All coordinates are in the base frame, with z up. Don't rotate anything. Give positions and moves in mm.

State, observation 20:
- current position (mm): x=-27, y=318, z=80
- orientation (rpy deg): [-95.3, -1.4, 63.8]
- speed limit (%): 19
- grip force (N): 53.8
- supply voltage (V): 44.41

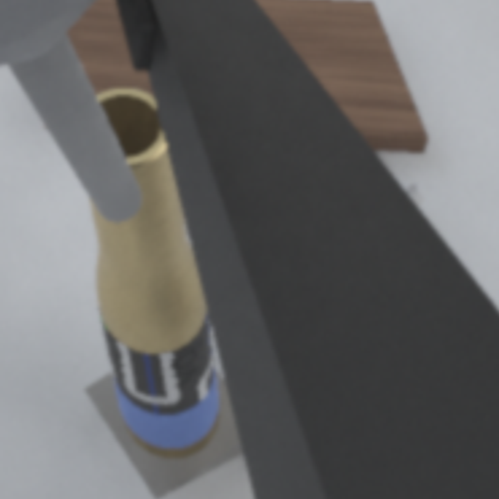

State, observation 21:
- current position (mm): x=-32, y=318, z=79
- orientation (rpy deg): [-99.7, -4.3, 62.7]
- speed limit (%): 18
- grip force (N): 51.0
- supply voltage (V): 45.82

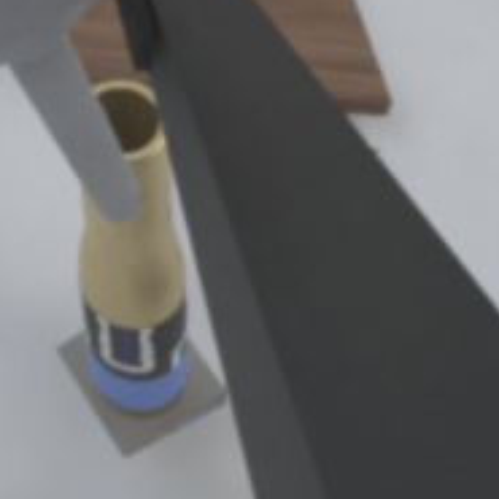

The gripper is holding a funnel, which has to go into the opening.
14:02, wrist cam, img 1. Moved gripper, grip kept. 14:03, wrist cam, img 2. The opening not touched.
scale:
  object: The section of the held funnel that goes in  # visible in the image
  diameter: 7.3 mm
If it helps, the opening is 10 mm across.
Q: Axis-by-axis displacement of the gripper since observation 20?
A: x=-5, y=0, z=-1
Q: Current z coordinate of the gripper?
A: 79
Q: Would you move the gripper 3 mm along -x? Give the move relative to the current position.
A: x=-3, y=0, z=0
